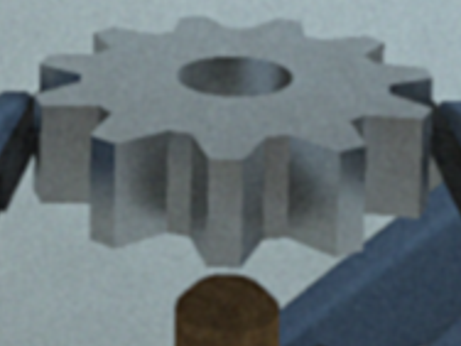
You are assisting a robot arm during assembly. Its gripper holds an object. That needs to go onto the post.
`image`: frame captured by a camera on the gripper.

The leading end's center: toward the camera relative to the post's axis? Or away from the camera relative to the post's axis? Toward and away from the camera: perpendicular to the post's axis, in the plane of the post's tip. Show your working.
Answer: Leading end at (232, 167), post at (227, 289)
Gap along the axis ≈ 12.3 mm
Pushed straight on, it lands at (230, 267)
Its miss has a component of 22.4 px away from the camera
Scale that way ≈ 3.9 px/mm
Offset = 22.4 / 3.9 = 5.7 mm
=> Away

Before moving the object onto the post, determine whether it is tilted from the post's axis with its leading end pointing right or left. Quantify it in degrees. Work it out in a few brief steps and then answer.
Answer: Leading end at (232, 167)
10 mm back along its center line: (234, 86)
If it were straight, that would be at (234, 85)
The difference has a component of 0.1 px right
At about 8.29 px/mm, that's 0.1 / 8.29 = 0.0 mm
Its rear end leans asin(0.0 / 10) = 0° that way
=> 0°

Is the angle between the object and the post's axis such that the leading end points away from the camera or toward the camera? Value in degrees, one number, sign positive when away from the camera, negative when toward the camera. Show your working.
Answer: Leading end at (232, 167)
10 mm back along its center line: (234, 86)
If it were straight, that would be at (234, 85)
The difference has a component of 1.4 px toward the camera
At about 2.53 px/mm, that's 1.4 / 2.53 = 0.6 mm
Its rear end leans asin(0.6 / 10) = 3° that way, so its leading end points away from the camera
=> 3

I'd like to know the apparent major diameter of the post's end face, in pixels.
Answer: 71 px

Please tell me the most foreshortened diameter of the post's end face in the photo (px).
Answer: 34 px

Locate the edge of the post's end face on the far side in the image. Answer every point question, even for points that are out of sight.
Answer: (228, 273)

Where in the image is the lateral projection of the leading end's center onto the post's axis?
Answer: (229, 185)
